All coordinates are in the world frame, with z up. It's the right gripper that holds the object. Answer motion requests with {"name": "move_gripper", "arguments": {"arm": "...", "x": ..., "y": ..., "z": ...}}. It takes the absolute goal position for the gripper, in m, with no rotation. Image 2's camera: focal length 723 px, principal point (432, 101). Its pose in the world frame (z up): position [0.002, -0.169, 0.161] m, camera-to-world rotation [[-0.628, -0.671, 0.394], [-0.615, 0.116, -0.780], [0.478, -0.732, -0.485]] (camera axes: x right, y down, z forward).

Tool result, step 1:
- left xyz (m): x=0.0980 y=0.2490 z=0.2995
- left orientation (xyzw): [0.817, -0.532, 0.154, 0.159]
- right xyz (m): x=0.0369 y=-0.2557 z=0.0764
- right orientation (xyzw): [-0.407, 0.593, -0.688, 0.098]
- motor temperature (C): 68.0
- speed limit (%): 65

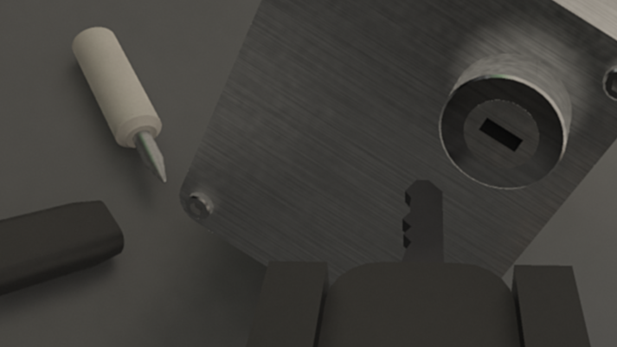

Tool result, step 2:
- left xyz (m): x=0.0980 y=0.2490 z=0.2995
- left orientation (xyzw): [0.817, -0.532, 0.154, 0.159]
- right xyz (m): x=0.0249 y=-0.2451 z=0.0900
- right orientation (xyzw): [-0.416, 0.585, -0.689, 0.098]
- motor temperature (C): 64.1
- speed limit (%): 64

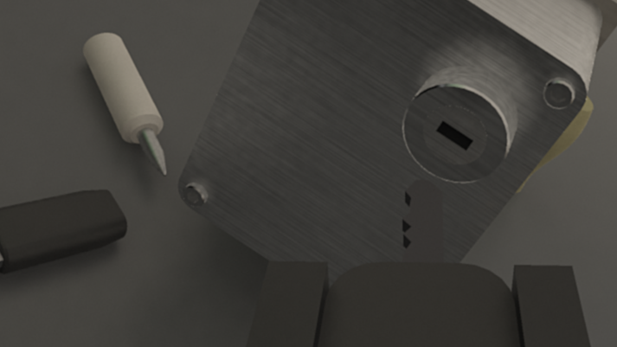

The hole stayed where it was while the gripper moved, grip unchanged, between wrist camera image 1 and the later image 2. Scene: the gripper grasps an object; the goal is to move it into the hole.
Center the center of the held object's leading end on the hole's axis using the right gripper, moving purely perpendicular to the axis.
{"name": "move_gripper", "arguments": {"arm": "right", "x": 0.0242, "y": -0.2454, "z": 0.0900}}

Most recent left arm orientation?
[0.817, -0.532, 0.154, 0.159]
